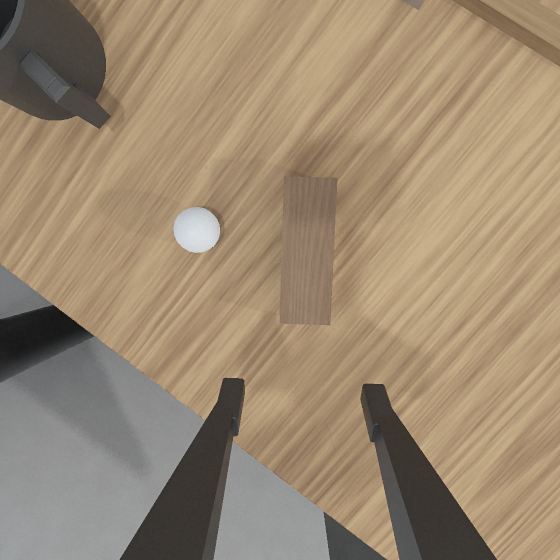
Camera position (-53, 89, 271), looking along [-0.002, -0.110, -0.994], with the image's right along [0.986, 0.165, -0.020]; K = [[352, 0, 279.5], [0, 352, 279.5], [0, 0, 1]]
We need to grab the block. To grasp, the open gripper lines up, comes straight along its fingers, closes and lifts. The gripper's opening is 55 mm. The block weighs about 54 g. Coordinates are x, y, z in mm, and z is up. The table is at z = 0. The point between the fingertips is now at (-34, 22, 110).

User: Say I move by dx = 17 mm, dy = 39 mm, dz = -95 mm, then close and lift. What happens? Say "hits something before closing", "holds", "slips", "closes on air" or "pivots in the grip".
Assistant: hits something before closing

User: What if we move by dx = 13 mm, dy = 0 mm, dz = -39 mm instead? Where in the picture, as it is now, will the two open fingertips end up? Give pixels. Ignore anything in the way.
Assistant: (274, 363) and (368, 366)

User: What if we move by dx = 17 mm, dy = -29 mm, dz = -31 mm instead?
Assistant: (273, 418) and (369, 422)
